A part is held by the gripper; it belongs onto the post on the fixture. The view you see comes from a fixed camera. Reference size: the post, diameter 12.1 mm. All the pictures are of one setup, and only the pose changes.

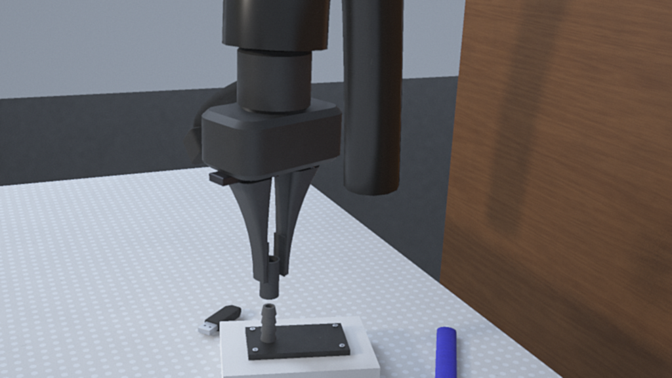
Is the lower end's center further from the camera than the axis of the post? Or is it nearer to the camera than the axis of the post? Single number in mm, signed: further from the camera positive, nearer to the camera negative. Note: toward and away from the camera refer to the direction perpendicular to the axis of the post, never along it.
0.0

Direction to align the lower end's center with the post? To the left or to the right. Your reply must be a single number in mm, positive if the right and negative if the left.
0.0

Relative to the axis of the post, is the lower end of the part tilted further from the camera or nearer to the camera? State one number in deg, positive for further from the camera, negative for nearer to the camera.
0

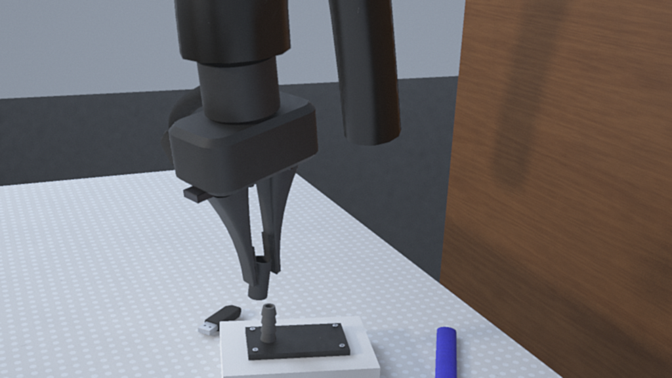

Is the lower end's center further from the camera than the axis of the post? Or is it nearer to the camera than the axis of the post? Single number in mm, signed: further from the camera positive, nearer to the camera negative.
-6.2

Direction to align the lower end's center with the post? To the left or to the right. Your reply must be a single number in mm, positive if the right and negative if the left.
+8.7

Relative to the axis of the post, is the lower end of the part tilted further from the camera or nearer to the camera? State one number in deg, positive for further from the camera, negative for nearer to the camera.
+1

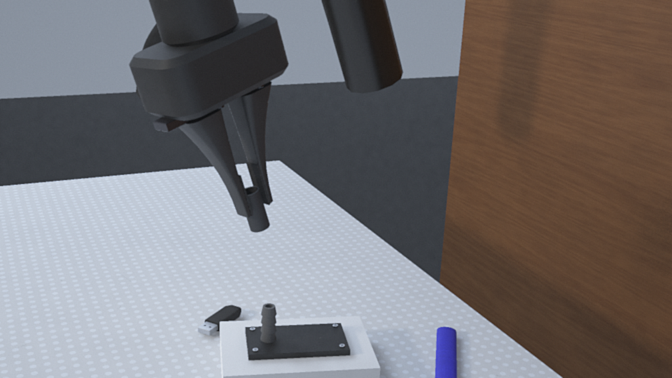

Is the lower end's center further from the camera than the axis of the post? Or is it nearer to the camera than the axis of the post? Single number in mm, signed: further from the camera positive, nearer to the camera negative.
-5.5

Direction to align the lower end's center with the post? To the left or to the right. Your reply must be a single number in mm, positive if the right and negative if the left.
+7.3

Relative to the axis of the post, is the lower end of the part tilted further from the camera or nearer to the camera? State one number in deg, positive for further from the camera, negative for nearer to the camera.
+6

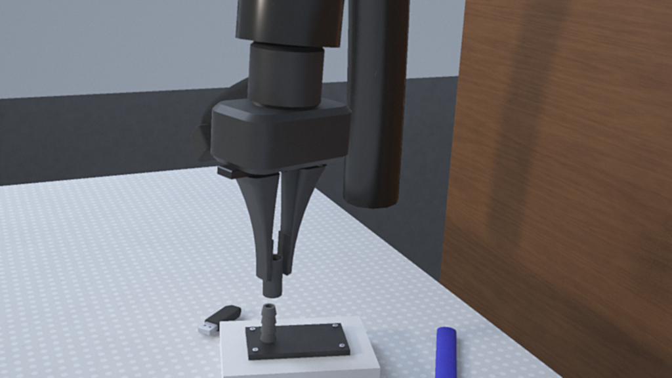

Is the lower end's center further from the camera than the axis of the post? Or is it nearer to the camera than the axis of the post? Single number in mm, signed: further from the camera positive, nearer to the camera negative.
-2.6

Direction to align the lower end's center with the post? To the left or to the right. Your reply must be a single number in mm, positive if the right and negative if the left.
-2.4

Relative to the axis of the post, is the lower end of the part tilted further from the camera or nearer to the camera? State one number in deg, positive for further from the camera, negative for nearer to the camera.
0

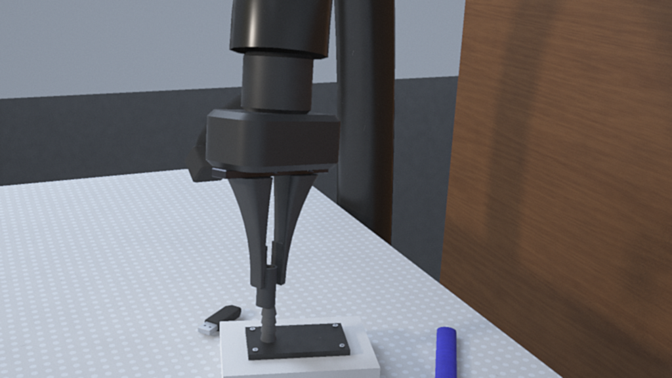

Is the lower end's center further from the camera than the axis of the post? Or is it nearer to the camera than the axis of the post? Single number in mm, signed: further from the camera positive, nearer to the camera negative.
-2.0

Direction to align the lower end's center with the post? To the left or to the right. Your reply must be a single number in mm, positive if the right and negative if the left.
+2.6

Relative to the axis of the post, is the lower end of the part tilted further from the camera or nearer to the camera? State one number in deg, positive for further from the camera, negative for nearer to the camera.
-11

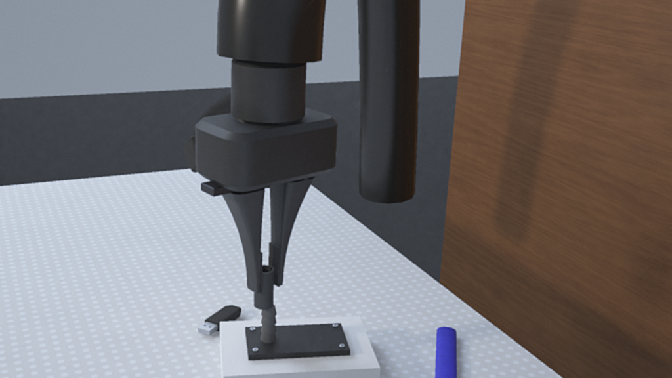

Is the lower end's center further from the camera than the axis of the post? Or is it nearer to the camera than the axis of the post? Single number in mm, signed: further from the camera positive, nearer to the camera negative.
-2.3

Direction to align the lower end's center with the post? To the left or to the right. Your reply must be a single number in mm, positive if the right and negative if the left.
+4.1

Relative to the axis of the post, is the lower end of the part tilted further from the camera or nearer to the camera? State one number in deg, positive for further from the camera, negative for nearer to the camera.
0
